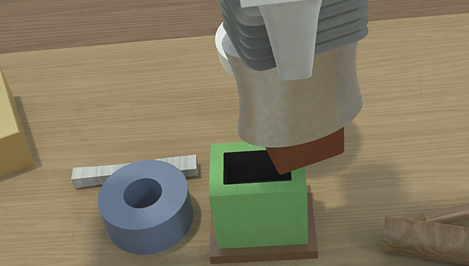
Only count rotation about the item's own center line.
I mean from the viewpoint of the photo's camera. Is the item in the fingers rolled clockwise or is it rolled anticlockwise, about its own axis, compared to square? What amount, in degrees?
Anticlockwise, 18 degrees
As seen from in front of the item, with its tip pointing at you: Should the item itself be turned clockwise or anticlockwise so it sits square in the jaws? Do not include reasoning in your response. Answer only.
Anticlockwise
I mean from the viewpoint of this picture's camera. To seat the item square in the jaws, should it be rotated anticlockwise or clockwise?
Clockwise
